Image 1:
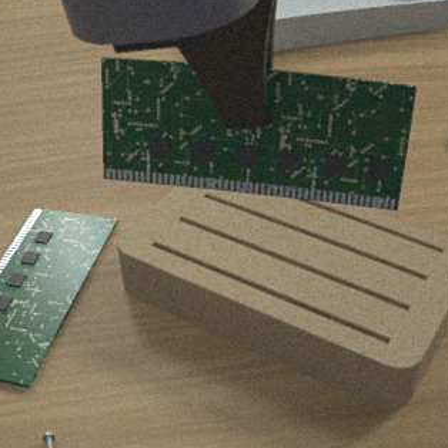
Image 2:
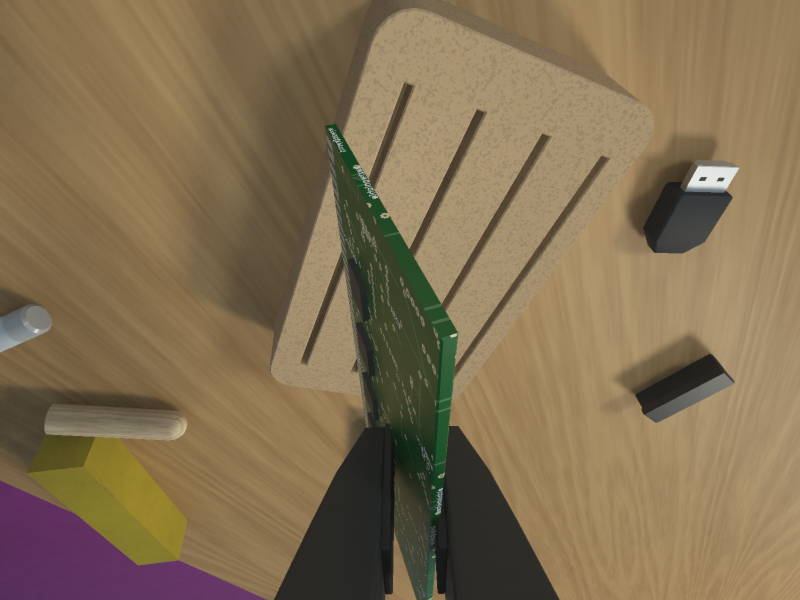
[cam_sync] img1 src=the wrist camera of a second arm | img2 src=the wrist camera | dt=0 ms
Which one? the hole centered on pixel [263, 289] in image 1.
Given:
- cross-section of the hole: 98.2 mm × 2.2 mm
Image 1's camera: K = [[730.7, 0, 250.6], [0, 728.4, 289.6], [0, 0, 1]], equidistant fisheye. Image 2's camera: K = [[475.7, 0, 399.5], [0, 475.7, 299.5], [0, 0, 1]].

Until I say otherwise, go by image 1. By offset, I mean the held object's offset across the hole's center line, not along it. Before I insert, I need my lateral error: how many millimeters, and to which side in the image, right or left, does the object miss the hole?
5.7 mm, left

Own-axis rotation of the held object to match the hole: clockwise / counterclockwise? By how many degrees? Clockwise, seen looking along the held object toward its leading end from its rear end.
23 degrees clockwise

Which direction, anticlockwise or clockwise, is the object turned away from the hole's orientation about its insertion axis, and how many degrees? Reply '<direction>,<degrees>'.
anticlockwise,23

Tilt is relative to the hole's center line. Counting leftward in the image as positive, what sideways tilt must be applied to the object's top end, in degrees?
3°

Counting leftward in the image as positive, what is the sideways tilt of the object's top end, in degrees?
-3°

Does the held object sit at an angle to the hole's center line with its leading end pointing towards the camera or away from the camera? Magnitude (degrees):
13 degrees towards

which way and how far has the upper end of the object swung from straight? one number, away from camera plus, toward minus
+13°

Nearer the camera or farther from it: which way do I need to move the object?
Nearer the camera.

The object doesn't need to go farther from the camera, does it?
No, it doesn't.
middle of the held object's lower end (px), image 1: (248, 192)
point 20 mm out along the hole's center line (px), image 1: (264, 246)
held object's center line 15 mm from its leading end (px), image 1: (250, 149)
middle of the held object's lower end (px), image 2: (358, 347)
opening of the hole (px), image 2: (344, 256)
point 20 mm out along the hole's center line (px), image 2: (345, 304)
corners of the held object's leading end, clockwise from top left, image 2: (326, 142), (337, 140), (375, 452), (369, 454)
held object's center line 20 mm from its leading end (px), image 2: (388, 427)
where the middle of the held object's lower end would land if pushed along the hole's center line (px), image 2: (352, 237)
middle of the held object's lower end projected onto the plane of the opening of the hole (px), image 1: (247, 281)

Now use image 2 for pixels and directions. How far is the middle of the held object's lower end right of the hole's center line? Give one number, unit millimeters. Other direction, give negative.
2.6

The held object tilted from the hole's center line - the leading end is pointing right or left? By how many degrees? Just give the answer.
13 degrees left
